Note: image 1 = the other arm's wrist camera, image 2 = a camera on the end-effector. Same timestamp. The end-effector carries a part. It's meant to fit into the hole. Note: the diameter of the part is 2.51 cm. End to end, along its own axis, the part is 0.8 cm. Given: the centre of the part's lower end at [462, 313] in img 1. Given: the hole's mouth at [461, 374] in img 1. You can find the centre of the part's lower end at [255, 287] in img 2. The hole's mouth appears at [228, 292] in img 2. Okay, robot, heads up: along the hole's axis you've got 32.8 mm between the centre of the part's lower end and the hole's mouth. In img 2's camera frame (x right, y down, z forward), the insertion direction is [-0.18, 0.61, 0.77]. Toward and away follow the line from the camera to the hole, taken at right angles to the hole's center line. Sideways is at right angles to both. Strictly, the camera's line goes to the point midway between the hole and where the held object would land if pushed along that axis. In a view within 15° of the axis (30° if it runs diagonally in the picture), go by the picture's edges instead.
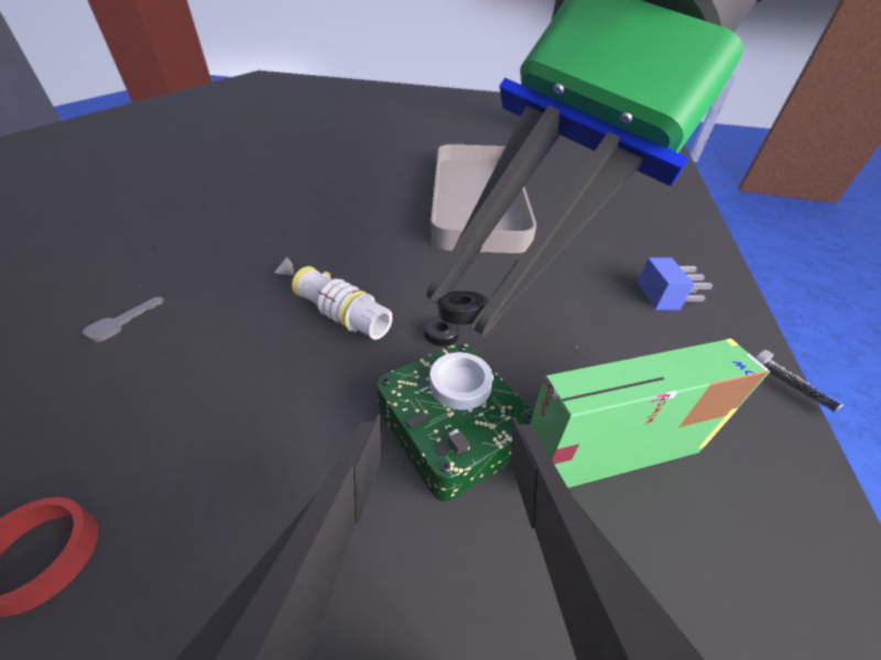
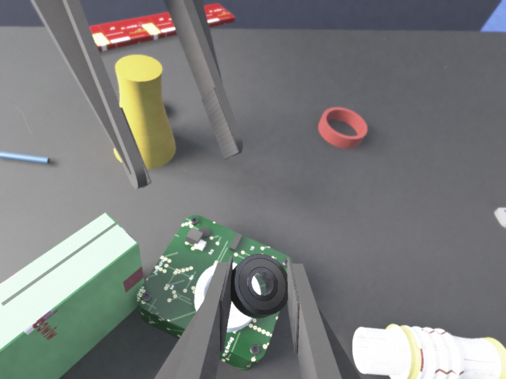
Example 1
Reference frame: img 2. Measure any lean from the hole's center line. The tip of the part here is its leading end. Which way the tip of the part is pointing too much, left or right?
It points too much to the left.

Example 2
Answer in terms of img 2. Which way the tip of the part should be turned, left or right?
It should be turned to the right.

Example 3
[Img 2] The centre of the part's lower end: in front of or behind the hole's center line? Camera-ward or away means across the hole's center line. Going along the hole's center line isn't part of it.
in front

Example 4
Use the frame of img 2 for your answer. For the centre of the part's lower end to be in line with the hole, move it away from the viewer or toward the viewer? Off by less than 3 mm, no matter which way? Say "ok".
away

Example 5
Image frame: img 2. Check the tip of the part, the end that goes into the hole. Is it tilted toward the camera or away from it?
Away from it

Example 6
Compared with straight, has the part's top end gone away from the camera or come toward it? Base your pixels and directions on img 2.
Toward

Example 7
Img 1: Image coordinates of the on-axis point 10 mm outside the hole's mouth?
[462, 361]

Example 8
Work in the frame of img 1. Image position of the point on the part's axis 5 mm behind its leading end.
[462, 304]

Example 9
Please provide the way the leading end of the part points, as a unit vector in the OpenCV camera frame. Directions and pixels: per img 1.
[0.05, 0.88, 0.48]

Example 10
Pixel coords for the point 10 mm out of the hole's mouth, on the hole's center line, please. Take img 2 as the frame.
[231, 285]

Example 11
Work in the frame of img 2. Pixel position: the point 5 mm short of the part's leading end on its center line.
[260, 284]

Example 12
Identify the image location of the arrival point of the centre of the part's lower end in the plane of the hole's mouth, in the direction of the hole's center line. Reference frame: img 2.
[243, 312]

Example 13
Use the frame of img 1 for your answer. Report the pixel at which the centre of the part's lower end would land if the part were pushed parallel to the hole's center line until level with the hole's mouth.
[458, 358]
